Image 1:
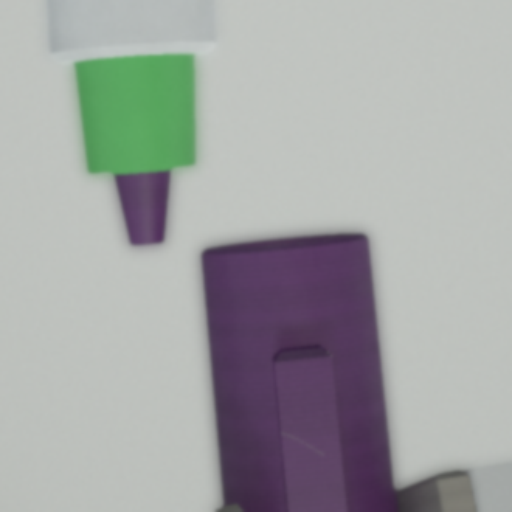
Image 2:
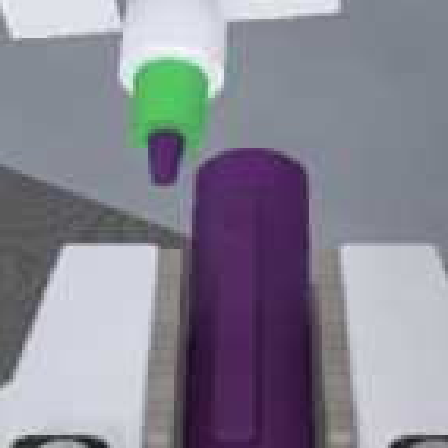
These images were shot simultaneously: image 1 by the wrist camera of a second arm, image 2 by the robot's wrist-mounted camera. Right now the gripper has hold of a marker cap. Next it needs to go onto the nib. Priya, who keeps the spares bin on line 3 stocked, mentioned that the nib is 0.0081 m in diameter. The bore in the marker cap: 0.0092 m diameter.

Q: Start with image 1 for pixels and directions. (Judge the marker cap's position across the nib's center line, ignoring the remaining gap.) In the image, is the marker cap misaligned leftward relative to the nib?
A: No
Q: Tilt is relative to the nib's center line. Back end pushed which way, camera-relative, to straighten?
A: Away from the camera.
